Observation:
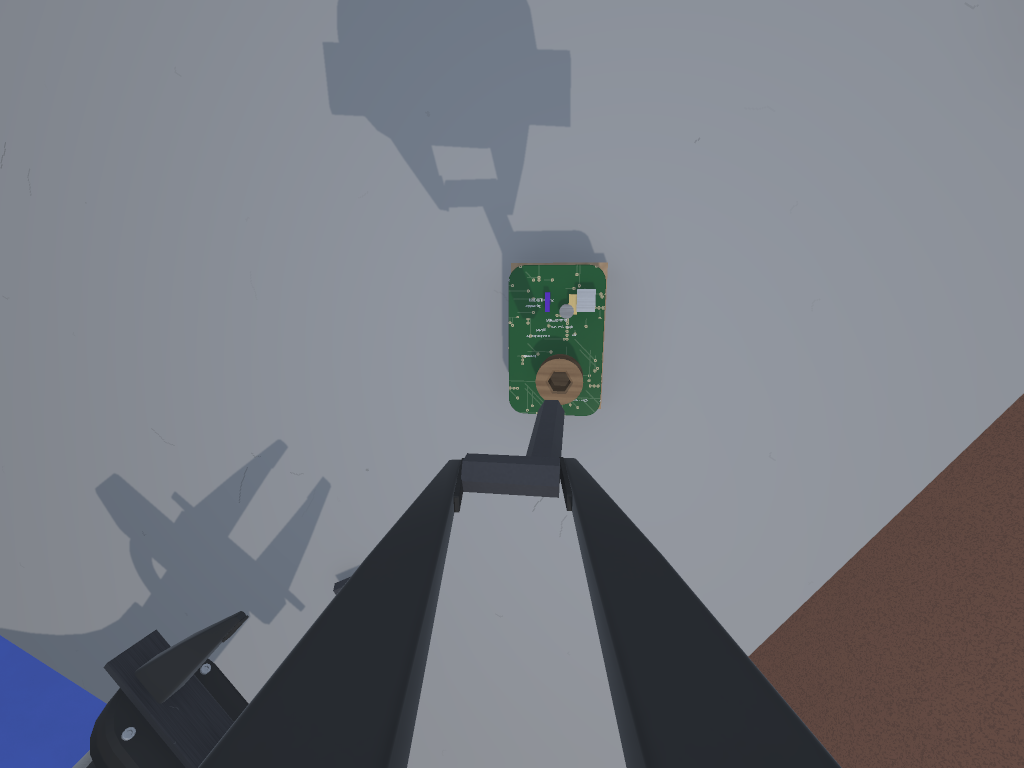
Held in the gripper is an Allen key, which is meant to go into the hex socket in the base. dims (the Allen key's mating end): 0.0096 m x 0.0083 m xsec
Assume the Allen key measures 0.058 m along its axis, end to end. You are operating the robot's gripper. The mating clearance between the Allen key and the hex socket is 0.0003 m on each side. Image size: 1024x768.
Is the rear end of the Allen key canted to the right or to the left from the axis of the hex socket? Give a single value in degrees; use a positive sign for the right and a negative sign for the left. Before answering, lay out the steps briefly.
Tip at (551, 410)
50 mm back along its center line: (540, 470)
If it were straight, that would be at (539, 467)
The difference has a component of 1.4 px to the right
At about 3.96 px/mm, that's 1.4 / 3.96 = 0.4 mm
Its rear end leans asin(0.4 / 50) = 0° that way
Answer: 0
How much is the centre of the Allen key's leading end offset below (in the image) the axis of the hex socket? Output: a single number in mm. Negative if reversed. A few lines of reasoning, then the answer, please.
Tip at (551, 410), hex socket at (559, 382)
Gap along the axis ≈ 36.1 mm
Pushed straight in, it lands at (556, 386)
Its miss has a component of 4.9 px toward the bottom of the picture
Scale that way ≈ 2.21 px/mm
Offset = 4.9 / 2.21 = 2.2 mm
Answer: +2.2
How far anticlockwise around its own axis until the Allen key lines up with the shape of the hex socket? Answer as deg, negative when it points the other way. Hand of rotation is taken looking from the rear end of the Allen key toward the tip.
0
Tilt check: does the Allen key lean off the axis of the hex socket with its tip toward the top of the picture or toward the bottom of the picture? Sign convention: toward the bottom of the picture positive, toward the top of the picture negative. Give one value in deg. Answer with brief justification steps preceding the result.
Tip at (551, 410)
50 mm back along its center line: (540, 470)
If it were straight, that would be at (539, 467)
The difference has a component of 2.7 px toward the bottom of the picture
At about 3.68 px/mm, that's 2.7 / 3.68 = 0.7 mm
Its rear end leans asin(0.7 / 50) = 1° that way, so its tip points toward the top of the picture
Answer: -1
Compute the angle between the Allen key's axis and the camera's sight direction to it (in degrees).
18 degrees
